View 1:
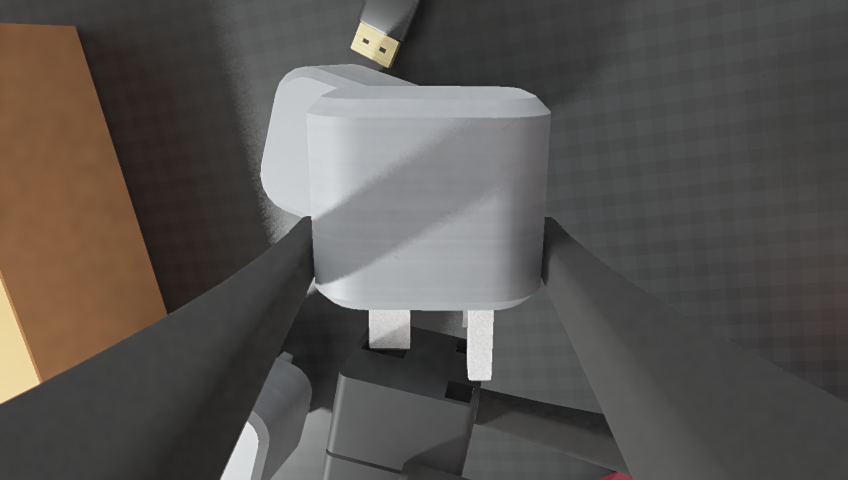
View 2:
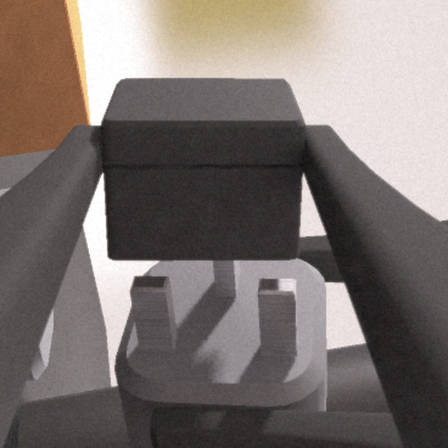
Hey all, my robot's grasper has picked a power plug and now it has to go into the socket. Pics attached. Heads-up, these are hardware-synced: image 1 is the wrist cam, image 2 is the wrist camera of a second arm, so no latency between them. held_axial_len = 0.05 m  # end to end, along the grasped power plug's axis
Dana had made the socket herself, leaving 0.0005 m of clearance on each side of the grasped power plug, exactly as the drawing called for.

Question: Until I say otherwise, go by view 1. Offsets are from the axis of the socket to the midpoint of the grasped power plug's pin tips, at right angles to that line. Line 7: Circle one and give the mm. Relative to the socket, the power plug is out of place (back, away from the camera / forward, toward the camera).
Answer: Forward, toward the camera, 3 mm

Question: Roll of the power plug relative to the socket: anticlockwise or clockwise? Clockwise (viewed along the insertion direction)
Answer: anticlockwise

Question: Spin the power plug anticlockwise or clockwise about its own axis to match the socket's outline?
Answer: clockwise

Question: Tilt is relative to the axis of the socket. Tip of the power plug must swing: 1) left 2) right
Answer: 1

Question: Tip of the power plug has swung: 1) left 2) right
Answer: 2

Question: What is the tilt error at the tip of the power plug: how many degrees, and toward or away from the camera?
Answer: 4° away from the camera
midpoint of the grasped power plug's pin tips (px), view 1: (427, 346)
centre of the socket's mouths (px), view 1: (419, 357)
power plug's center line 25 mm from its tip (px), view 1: (427, 227)
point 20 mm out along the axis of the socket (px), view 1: (437, 267)
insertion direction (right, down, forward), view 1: [-0.19, 0.95, 0.24]
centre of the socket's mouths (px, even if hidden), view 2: (203, 224)
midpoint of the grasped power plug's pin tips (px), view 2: (218, 248)
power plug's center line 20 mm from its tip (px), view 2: (226, 330)
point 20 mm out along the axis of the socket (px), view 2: (203, 319)
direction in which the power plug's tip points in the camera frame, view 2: [-0.07, -0.86, -0.51]
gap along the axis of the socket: 4 mm
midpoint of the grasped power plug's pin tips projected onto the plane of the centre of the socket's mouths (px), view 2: (219, 228)
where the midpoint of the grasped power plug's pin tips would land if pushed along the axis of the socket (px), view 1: (423, 364)
